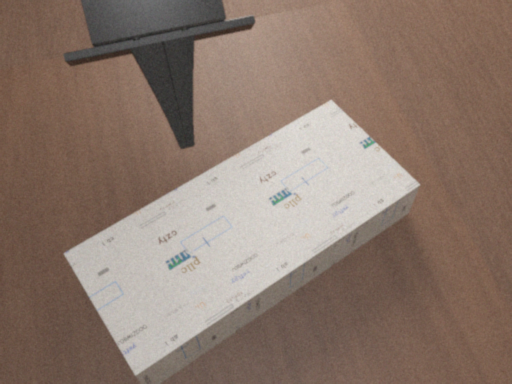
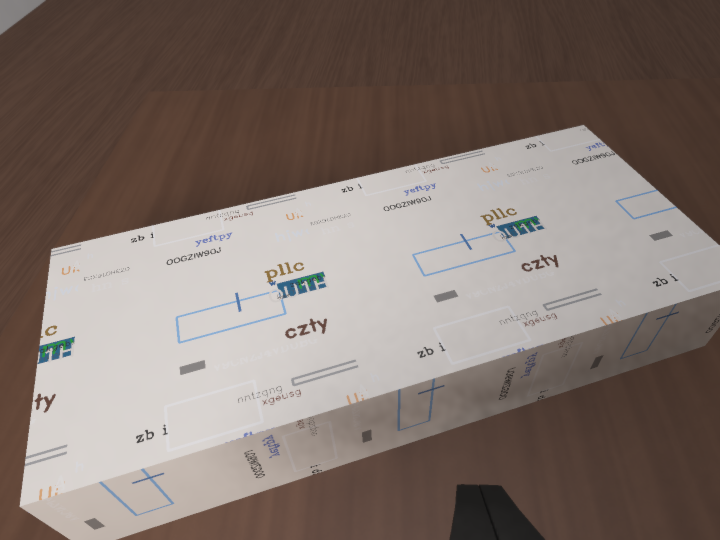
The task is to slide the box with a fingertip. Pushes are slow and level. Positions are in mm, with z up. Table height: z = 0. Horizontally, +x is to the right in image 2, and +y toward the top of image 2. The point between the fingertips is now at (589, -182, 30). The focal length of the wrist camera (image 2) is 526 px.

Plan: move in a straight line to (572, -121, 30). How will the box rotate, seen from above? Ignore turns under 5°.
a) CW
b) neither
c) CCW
b

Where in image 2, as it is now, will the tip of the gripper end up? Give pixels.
(398, 303)
